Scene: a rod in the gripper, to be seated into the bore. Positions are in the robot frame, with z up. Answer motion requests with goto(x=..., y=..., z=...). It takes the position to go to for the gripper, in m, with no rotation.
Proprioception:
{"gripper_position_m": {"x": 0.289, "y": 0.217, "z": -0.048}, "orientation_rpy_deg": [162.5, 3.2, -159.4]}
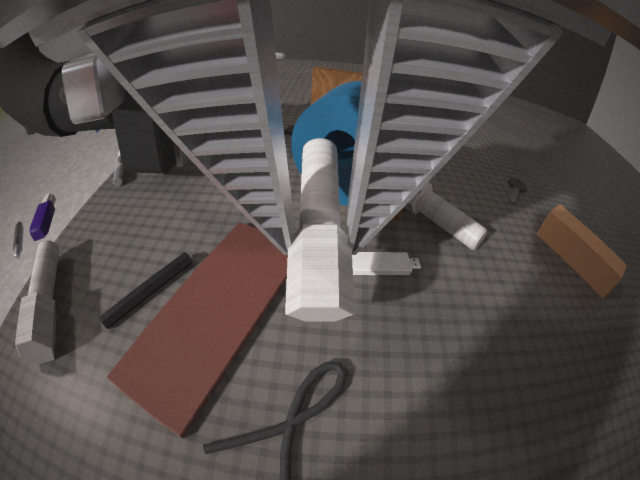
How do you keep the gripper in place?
goto(x=0.289, y=0.217, z=-0.048)
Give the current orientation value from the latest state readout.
[162.5, 3.2, -159.4]
